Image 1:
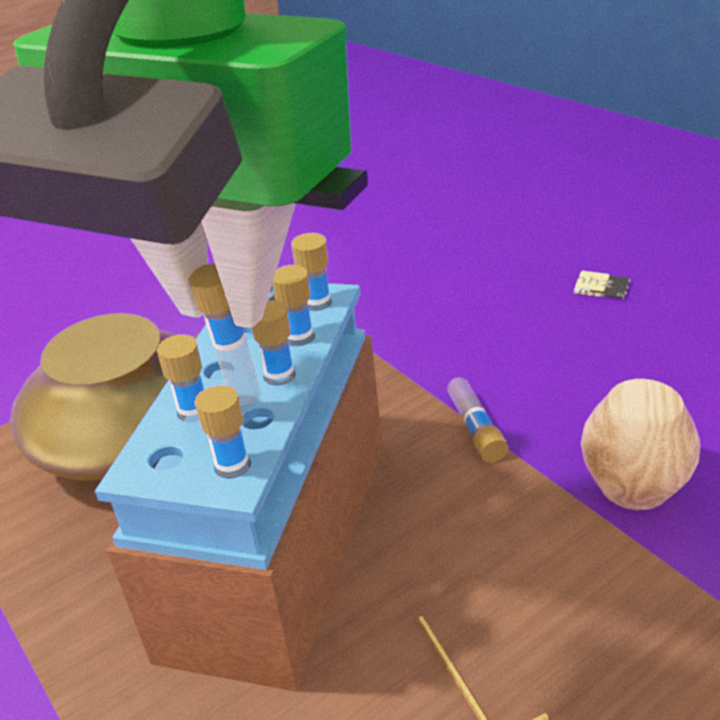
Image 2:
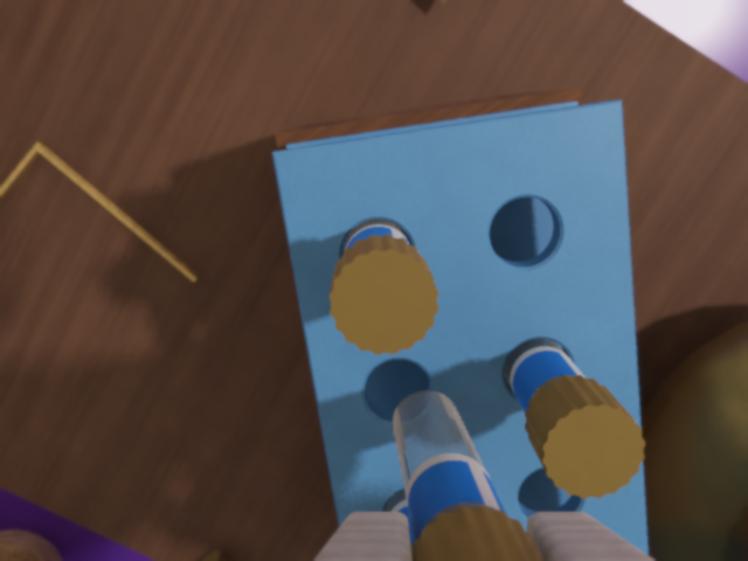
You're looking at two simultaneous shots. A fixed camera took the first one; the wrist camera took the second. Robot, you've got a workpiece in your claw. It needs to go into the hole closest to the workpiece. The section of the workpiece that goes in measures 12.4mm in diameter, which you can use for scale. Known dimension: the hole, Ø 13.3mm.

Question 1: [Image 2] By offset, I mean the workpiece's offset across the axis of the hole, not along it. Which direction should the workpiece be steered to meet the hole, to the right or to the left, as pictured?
It should be steered to the left.
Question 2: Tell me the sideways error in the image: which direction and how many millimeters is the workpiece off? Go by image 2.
Right, 4.1 mm
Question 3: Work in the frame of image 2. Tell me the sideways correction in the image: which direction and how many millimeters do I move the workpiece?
Left, 4.1 mm
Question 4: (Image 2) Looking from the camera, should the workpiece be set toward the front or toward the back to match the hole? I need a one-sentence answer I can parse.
It should be set toward the front.
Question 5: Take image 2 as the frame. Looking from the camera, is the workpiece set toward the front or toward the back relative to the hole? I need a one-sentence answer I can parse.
It is set toward the back.
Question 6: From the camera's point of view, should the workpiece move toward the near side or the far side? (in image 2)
Toward the near side.
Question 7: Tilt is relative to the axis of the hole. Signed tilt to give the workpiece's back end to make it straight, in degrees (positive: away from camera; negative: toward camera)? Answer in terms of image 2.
+4°
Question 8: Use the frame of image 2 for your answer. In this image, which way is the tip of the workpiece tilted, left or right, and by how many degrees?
Left, 2 degrees
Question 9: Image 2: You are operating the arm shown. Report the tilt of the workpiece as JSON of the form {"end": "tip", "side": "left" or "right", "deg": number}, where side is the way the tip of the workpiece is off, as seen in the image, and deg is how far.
{"end": "tip", "side": "left", "deg": 2}
